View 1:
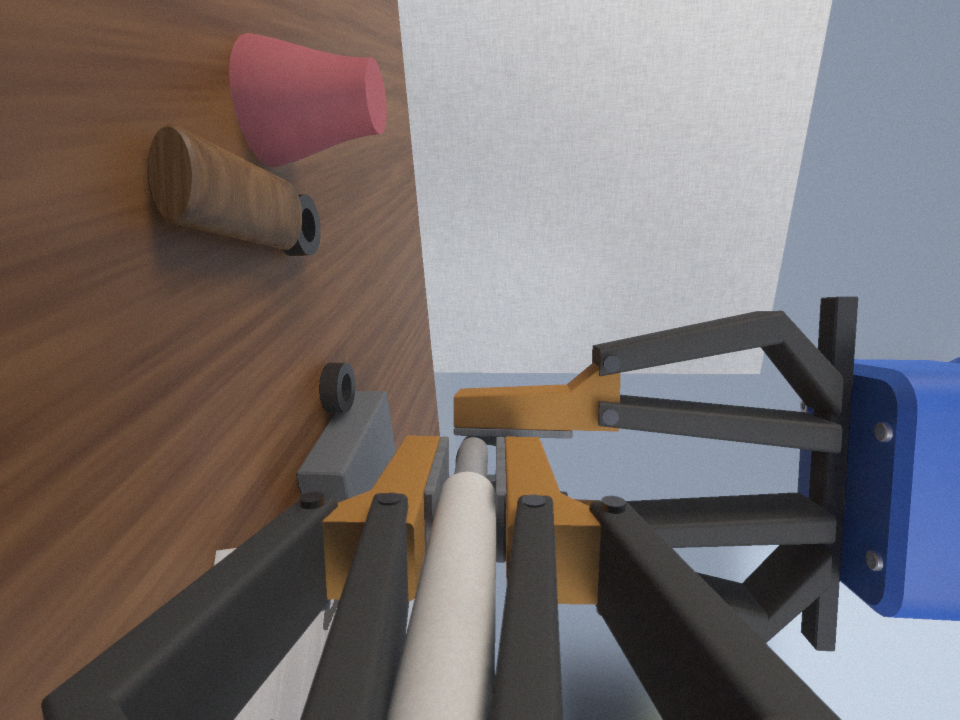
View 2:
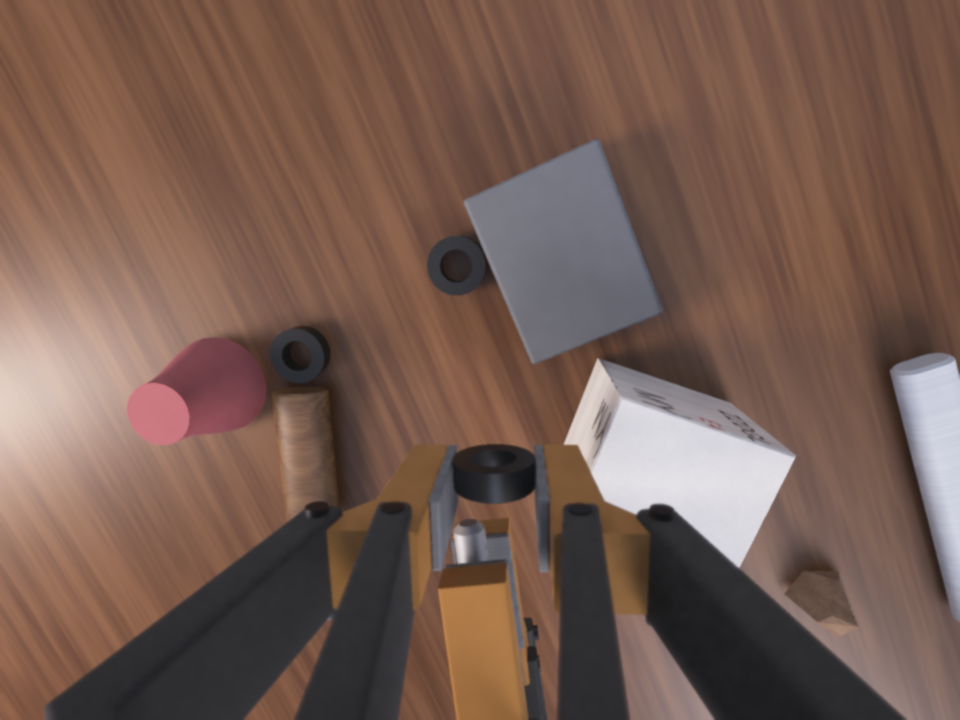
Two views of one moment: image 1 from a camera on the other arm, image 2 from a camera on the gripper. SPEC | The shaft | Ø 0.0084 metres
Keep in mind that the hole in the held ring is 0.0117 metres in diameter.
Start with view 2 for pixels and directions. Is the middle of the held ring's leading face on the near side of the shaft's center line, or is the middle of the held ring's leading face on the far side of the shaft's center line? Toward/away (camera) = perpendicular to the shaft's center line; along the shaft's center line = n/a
near side

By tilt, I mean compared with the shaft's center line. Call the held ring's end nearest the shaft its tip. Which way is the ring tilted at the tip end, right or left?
Left

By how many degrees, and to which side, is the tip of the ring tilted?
6° to the left

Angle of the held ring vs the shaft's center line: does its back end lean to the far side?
no
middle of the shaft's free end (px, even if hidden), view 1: (473, 449)
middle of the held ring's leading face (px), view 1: (488, 463)
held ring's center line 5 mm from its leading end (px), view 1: (489, 459)
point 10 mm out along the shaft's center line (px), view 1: (475, 437)
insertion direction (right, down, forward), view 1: [-0.03, 0.20, -0.98]
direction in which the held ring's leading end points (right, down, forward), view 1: [-0.09, 0.09, -0.99]
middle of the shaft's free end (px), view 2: (467, 522)
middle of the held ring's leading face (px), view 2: (494, 486)
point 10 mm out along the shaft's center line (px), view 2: (462, 487)
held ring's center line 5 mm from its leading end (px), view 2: (493, 467)
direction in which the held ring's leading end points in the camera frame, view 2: [0.03, 0.98, 0.19]
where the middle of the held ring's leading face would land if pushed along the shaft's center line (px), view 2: (499, 526)
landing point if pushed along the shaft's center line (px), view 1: (488, 478)
